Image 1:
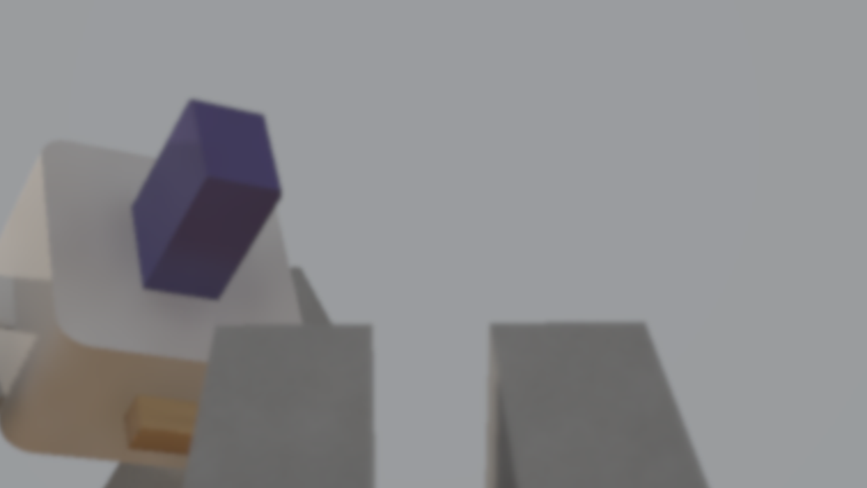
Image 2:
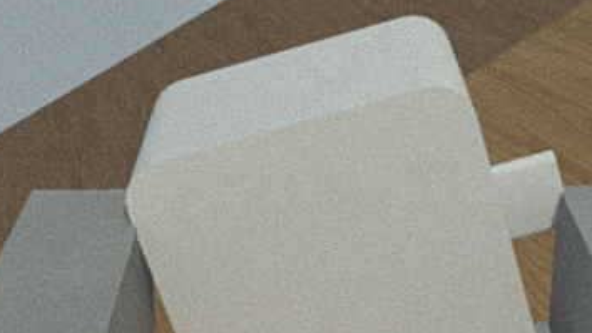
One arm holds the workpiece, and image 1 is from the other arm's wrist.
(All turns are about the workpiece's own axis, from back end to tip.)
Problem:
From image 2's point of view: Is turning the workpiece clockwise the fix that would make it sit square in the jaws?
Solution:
yes
